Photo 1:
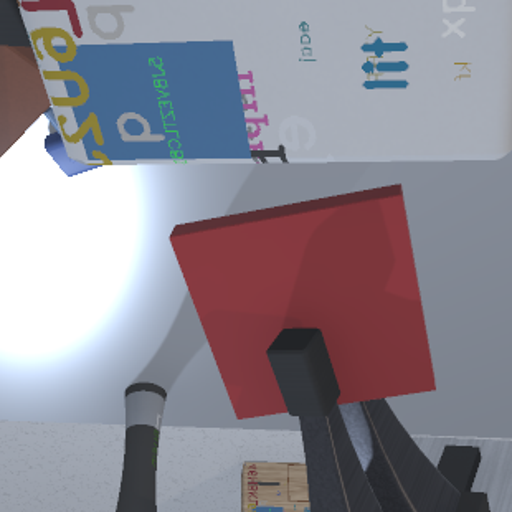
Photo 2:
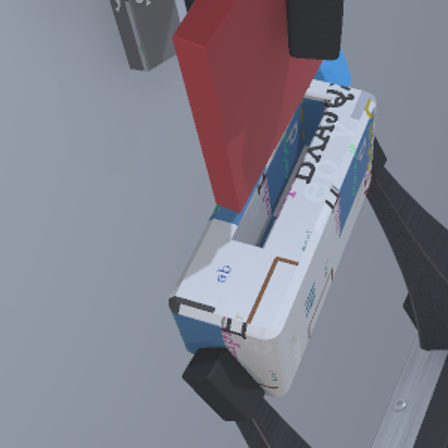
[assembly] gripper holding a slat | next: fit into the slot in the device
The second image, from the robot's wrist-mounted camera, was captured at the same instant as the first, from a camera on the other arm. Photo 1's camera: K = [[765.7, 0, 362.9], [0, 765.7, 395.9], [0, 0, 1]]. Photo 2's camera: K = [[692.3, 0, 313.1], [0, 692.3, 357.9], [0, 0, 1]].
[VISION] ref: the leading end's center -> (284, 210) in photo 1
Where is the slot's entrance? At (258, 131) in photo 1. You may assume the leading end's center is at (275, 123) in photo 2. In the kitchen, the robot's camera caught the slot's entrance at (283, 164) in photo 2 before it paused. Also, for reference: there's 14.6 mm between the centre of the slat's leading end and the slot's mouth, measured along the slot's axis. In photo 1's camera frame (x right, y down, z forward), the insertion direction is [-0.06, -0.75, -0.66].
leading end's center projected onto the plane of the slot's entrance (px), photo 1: (273, 131)
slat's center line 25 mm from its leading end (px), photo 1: (315, 325)
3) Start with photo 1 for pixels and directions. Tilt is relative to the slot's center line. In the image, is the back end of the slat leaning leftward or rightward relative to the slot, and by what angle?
Rightward, 7°
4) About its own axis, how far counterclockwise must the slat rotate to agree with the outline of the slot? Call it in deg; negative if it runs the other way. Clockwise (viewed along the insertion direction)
5
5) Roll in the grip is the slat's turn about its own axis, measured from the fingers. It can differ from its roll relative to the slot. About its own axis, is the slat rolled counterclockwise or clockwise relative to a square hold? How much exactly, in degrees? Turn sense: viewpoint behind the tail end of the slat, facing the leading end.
clockwise, 19°
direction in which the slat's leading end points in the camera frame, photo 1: [-0.19, -0.79, -0.59]
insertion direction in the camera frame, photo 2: [0.02, 0.46, 0.89]
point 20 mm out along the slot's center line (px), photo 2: (277, 92)
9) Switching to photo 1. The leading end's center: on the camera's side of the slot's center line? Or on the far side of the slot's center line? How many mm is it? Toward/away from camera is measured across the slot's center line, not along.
camera's side, 0.8 mm
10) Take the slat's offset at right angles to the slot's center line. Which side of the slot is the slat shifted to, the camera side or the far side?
The camera side, 0.8 mm.
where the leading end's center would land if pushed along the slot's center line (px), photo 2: (280, 173)
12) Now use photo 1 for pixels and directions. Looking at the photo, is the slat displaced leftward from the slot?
No
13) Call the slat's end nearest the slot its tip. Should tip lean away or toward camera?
toward
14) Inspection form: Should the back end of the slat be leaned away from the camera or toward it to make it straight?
The back end should be leaned 6° away from the camera.
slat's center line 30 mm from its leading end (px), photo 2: (265, 6)
